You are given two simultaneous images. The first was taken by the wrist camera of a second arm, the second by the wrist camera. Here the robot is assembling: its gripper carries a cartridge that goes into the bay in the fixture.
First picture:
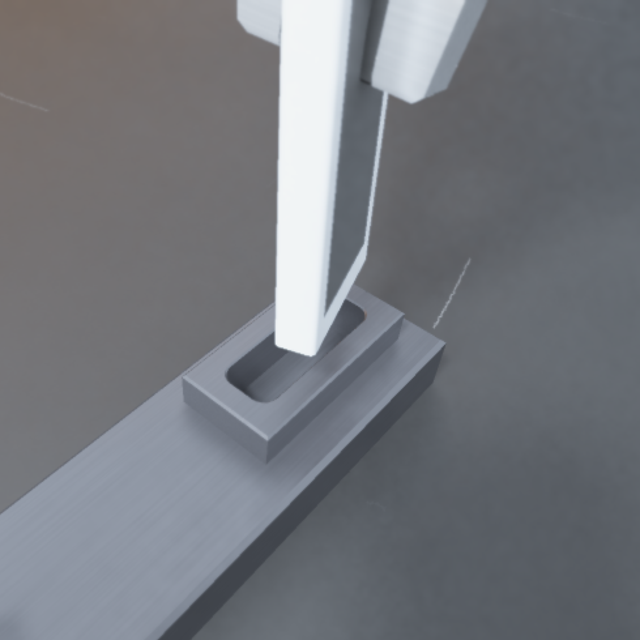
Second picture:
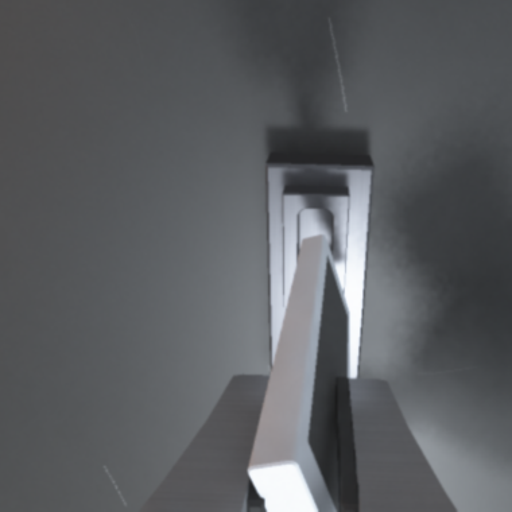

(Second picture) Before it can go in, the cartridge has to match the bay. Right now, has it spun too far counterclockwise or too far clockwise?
counterclockwise
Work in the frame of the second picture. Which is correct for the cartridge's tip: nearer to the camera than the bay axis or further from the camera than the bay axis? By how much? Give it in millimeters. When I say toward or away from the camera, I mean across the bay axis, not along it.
Nearer, 0.3 mm
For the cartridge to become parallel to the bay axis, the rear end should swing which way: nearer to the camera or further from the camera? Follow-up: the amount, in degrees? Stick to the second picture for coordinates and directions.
0°
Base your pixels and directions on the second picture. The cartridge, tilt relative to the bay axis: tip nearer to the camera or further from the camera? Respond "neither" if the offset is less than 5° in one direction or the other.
neither
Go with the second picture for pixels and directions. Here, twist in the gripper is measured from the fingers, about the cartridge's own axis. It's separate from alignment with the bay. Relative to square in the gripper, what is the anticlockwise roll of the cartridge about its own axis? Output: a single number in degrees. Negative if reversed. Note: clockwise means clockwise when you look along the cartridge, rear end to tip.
+18
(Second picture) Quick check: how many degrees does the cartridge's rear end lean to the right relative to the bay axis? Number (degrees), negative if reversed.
-3
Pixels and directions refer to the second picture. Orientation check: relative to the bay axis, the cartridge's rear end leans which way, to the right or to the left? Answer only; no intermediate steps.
Left
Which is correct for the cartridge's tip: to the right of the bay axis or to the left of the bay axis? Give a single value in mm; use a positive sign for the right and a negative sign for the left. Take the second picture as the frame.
+3.4
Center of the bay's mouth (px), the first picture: [298, 342]
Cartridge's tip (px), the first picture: [323, 299]
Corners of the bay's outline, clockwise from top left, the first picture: [219, 374], [327, 286], [371, 312], [265, 406]
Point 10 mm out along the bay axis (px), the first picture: [303, 298]
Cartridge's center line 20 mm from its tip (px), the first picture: [332, 184]
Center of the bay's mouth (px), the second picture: [314, 255]
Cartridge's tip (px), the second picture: [326, 277]
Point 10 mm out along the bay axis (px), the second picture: [313, 274]
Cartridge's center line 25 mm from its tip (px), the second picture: [320, 345]
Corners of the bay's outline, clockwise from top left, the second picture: [298, 208], [333, 209], [330, 297], [297, 296]
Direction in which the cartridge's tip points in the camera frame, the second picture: [0.07, -0.35, 0.93]
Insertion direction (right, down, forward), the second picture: [0.02, -0.36, 0.93]
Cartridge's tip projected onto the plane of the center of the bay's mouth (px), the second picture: [327, 254]
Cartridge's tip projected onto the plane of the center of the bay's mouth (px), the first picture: [316, 351]
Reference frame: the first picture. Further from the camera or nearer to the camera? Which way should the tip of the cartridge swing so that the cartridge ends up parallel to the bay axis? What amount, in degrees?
Further, 2°
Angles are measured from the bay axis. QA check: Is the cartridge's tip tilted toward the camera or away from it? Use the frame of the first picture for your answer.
The tip is tilted 2° toward the camera.
